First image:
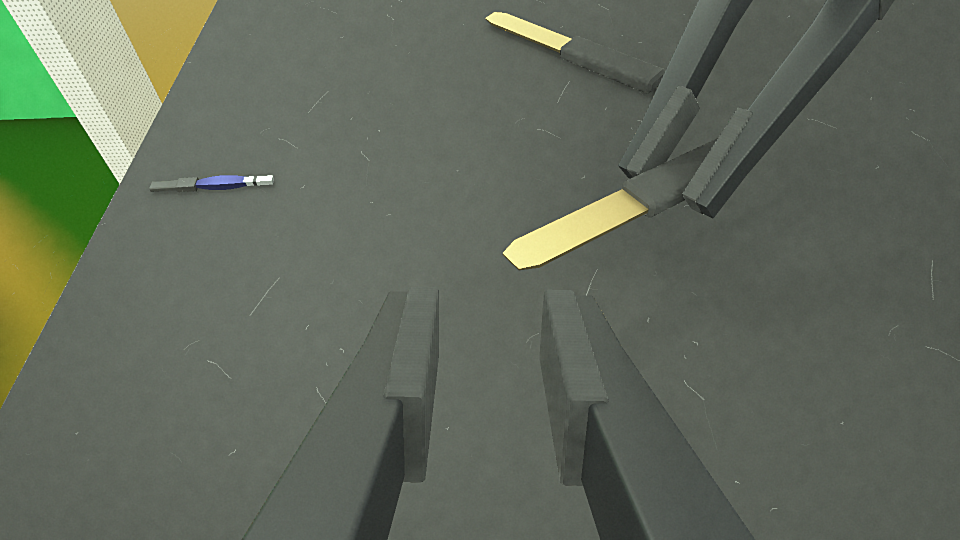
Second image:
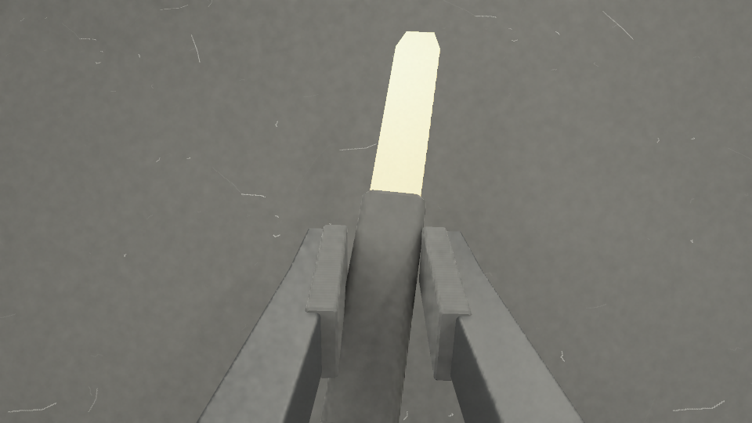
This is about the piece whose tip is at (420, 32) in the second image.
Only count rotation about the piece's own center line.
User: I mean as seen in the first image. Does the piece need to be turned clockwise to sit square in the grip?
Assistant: No
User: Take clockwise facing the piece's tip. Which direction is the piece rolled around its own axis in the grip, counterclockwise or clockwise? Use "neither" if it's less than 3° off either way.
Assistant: Clockwise
